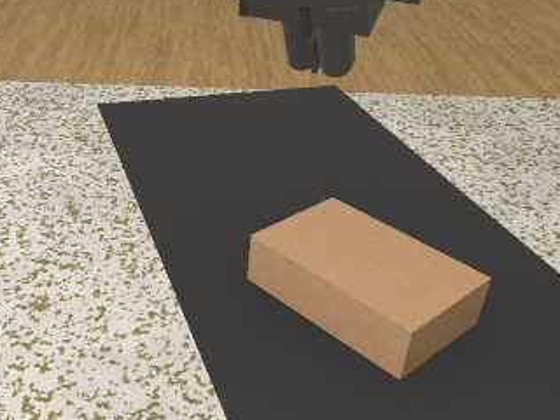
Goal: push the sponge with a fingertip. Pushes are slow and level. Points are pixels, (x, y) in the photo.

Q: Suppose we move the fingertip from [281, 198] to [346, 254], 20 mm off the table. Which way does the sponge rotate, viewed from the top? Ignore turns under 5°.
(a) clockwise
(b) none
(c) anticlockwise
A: b
